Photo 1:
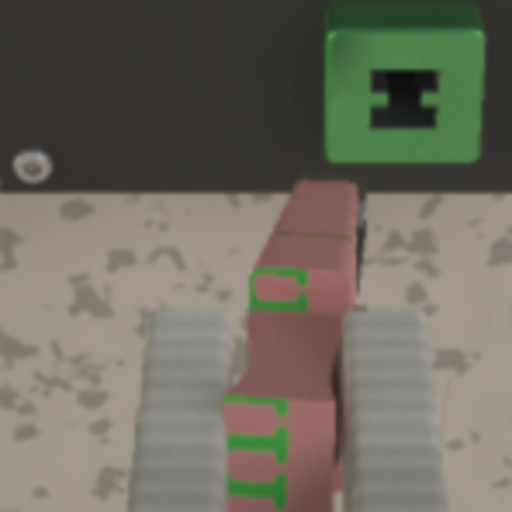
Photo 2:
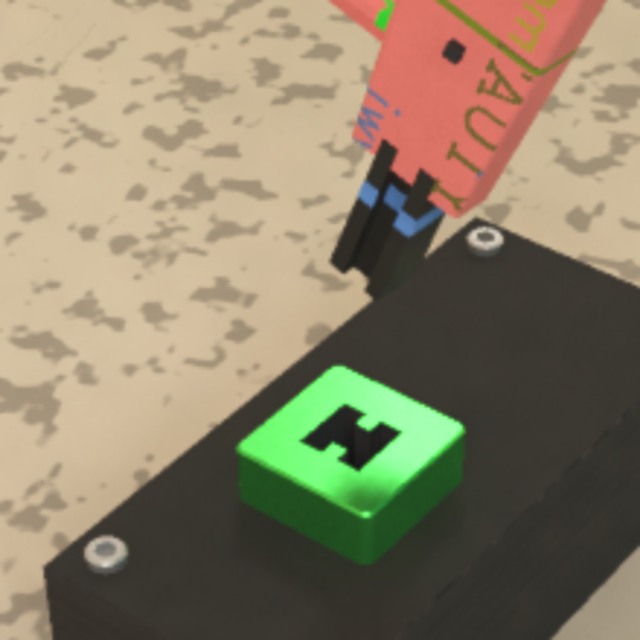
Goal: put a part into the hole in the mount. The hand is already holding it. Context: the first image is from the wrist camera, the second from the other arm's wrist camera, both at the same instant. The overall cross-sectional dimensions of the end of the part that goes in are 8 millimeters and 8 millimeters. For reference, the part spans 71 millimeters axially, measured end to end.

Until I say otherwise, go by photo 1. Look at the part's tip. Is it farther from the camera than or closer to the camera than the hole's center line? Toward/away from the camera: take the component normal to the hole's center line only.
Farther
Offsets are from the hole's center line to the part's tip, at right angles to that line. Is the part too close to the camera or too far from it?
Too far
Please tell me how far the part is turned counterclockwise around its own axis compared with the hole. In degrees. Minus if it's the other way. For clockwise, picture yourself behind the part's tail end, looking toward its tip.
0.0
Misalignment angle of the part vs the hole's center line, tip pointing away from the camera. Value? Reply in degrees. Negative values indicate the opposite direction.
18.9
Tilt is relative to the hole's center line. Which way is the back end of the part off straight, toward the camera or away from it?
Toward the camera, by 18.9°.
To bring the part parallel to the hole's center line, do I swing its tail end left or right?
Right
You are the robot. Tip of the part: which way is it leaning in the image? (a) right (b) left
a
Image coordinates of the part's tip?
(334, 205)
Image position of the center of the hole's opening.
(404, 99)
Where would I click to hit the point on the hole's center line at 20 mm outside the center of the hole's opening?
(416, 186)
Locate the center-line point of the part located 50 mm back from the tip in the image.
(300, 367)
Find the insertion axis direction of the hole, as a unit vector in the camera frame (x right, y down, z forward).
[0.00, -0.40, 0.92]
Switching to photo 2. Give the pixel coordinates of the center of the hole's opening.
(351, 436)
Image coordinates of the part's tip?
(371, 270)
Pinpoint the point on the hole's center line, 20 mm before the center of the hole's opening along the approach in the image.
(351, 308)
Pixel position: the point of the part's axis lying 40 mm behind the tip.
(488, 16)
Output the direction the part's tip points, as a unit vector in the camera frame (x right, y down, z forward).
[-0.31, 0.62, 0.72]
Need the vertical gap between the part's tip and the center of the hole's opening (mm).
17.7 mm
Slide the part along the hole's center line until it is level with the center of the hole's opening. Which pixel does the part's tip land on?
(371, 382)
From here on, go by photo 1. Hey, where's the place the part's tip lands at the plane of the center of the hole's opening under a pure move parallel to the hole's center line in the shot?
(331, 127)
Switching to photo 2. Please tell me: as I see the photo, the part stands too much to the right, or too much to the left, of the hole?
Too much to the right
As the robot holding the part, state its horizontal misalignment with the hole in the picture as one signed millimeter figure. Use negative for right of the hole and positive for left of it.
-2.4 mm
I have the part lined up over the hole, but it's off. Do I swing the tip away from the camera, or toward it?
Toward the camera.
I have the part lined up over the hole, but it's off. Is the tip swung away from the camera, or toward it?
Away from the camera.
